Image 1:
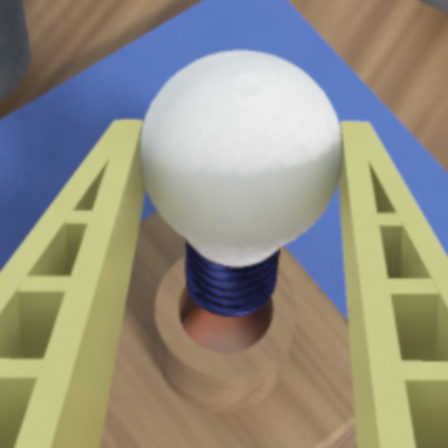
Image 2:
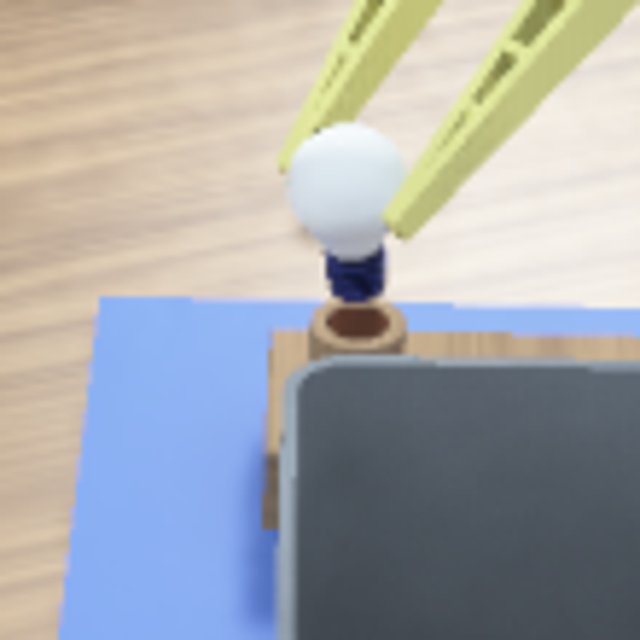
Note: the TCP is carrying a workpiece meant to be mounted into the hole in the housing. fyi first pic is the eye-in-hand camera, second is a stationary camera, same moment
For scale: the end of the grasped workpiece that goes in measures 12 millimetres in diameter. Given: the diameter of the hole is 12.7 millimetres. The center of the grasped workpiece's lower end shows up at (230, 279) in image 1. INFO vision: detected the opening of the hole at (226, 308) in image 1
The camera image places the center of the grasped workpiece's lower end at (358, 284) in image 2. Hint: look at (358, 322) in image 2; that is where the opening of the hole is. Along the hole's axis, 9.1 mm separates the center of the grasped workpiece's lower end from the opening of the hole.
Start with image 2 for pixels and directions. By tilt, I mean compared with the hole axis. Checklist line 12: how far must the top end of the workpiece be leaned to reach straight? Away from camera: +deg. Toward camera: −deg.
8°
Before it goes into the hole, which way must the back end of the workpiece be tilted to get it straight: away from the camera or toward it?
The back end must be tilted 8° away from the camera.
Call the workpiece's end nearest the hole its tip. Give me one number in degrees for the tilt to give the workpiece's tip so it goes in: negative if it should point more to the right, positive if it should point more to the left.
+6°
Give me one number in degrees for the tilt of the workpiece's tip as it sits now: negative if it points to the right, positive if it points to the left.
-6°
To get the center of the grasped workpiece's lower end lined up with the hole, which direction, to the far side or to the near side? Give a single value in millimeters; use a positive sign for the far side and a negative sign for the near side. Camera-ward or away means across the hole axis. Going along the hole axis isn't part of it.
0
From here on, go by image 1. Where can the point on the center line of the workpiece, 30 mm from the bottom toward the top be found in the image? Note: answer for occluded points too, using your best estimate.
(243, 129)
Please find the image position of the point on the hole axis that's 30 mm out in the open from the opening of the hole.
(234, 207)
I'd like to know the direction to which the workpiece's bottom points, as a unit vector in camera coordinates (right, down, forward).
[-0.08, 0.64, 0.76]
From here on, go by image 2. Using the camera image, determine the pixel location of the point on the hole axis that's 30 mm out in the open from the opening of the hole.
(363, 196)
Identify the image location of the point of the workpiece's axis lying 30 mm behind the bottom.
(345, 168)
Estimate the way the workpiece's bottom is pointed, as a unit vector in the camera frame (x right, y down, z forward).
[0.23, 0.71, 0.66]
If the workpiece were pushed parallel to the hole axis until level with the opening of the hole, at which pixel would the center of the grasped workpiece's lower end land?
(356, 322)
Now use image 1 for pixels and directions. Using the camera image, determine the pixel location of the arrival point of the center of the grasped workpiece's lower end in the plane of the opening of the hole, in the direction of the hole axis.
(228, 307)
